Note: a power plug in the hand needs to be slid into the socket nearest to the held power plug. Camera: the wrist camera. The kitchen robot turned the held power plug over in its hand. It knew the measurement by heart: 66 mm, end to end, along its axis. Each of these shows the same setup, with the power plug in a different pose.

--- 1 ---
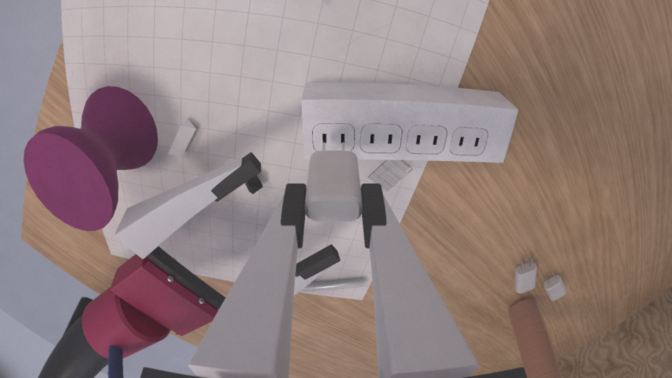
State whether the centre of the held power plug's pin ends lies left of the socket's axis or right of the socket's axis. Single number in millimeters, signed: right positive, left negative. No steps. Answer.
0.0
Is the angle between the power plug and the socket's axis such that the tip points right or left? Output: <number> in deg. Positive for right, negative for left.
0
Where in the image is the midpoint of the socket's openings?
x=333, y=138
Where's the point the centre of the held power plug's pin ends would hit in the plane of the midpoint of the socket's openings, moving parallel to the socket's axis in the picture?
x=333, y=138

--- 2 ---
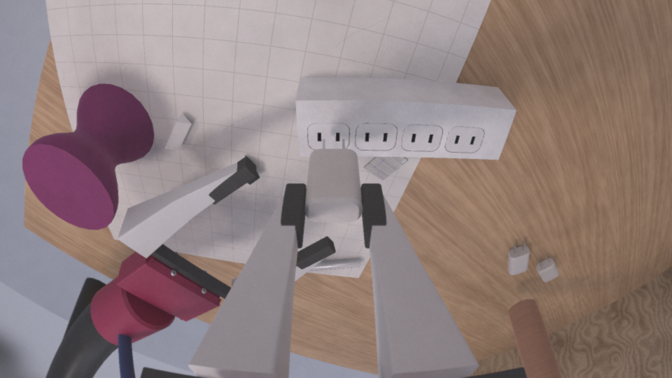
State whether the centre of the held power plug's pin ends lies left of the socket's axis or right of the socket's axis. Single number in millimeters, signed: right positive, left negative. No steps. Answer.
3.5
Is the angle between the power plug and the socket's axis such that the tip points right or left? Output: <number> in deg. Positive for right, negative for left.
0
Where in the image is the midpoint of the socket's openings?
x=328, y=137
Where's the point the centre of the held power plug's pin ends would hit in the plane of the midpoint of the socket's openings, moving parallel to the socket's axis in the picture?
x=333, y=132

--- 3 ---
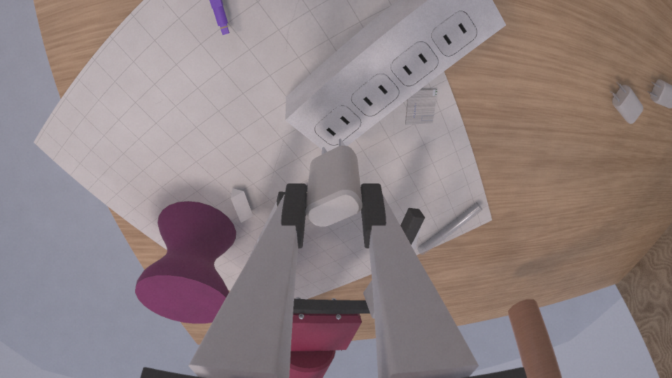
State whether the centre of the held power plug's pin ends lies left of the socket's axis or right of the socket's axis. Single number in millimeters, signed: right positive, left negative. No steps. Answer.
-5.6
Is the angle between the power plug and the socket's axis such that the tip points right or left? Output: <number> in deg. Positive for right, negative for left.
5
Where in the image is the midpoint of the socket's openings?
x=338, y=126
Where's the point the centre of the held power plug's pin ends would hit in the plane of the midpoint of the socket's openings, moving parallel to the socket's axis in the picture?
x=331, y=136

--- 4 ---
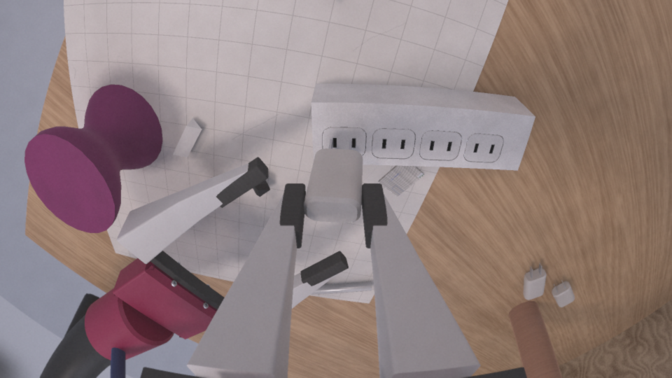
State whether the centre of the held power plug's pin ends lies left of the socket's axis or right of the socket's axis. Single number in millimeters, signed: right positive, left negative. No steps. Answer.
-2.1
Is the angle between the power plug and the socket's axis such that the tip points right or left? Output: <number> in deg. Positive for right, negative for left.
3
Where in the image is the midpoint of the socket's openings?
x=344, y=142
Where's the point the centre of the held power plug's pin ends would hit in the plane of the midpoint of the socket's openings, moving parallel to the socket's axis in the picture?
x=341, y=141

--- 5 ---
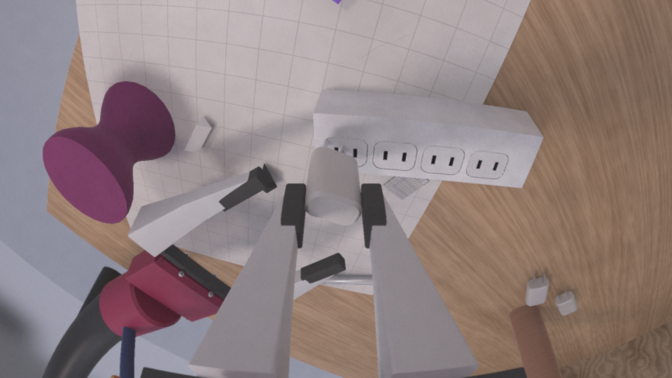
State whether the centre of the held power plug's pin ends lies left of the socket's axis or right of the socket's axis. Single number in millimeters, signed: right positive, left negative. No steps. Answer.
-8.8
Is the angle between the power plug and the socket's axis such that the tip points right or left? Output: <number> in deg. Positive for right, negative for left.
-6
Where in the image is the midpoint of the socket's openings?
x=345, y=152
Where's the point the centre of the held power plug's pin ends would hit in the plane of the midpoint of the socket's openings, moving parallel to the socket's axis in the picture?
x=333, y=145

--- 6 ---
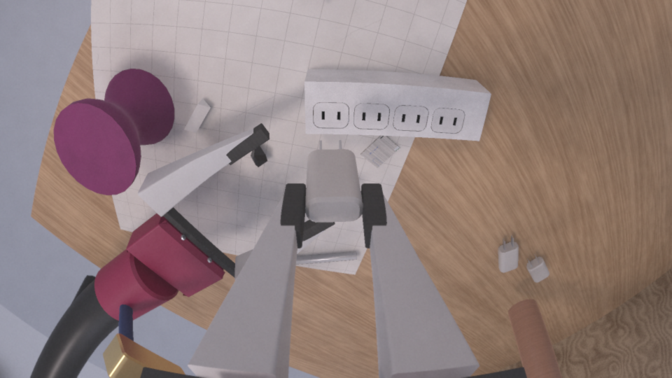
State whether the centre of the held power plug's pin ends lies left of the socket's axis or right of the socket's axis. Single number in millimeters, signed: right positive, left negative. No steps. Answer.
-0.1
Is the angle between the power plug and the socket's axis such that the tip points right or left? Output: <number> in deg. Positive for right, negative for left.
-2
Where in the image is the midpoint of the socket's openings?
x=331, y=115
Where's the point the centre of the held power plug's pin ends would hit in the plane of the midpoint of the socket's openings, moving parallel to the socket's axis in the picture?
x=331, y=110
